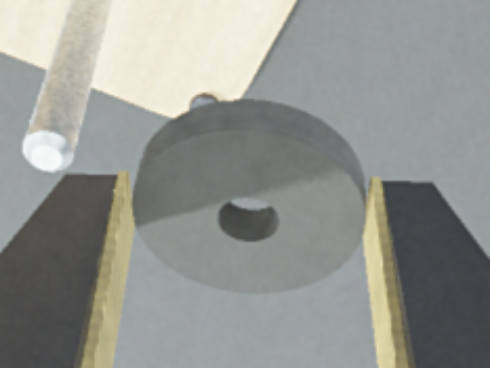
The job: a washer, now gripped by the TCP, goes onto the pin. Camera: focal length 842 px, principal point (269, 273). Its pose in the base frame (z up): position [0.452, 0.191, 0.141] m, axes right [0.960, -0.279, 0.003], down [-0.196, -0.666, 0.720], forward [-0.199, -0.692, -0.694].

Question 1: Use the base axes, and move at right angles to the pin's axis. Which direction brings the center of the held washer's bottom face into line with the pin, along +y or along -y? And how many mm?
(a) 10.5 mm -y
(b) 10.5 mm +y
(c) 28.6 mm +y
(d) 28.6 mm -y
b
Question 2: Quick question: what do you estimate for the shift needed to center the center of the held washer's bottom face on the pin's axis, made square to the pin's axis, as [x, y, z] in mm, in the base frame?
[-23.0, 10.5, 0.0]
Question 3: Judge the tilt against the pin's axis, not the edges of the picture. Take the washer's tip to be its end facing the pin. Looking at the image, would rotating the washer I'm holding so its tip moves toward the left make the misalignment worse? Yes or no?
No
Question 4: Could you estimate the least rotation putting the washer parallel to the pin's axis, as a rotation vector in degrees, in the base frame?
[-3, 5, 0]
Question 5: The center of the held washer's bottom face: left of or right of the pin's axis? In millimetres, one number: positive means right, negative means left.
25.3
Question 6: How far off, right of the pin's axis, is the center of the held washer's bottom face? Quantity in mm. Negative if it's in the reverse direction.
25.3
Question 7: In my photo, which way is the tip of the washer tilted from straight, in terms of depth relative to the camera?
Toward the camera
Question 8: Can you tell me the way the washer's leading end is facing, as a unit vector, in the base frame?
[0.08, 0.05, -1.00]
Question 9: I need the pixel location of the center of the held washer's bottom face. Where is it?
(251, 187)
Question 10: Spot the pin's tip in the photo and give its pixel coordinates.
(46, 157)
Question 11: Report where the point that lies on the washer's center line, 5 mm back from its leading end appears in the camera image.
(248, 216)
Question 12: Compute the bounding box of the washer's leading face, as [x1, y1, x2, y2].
[139, 97, 364, 261]
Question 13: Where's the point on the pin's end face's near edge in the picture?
(46, 146)
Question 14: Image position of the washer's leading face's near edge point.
(275, 100)
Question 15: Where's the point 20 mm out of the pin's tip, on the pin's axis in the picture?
(12, 275)
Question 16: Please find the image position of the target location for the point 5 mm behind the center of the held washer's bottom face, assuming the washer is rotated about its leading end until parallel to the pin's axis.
(251, 214)
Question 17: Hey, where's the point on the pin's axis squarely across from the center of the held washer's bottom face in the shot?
(44, 165)
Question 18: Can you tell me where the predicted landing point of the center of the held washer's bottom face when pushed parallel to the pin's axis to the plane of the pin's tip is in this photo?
(251, 180)
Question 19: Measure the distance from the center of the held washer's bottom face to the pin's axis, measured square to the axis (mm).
25.3 mm
